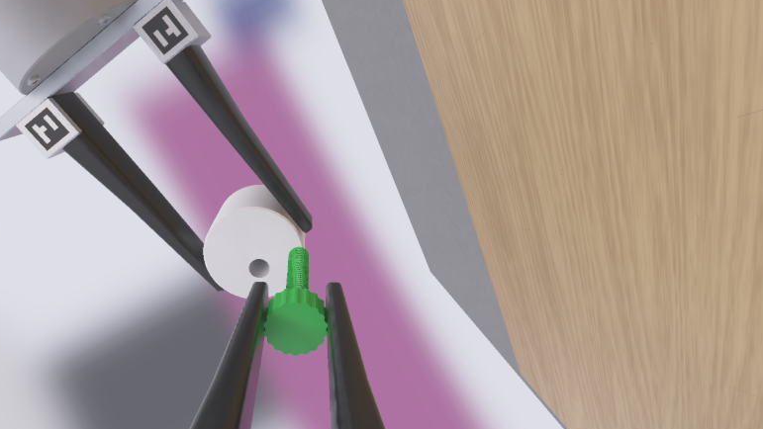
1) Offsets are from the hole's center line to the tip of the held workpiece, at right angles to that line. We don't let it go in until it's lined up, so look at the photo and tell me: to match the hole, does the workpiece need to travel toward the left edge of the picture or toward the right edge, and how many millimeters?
Toward the left edge, 15 mm
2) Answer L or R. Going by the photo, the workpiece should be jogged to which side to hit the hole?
L
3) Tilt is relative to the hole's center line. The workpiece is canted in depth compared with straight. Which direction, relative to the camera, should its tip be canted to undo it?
Away from the camera
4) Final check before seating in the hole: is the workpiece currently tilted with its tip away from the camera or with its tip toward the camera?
It is tilted with its tip 4° toward the camera.
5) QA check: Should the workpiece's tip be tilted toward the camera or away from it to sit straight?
The tip should be tilted 4° away from the camera.
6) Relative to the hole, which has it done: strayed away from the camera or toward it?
toward
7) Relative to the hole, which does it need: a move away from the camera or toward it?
away
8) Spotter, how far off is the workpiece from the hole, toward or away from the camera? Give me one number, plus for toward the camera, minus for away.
+15 mm
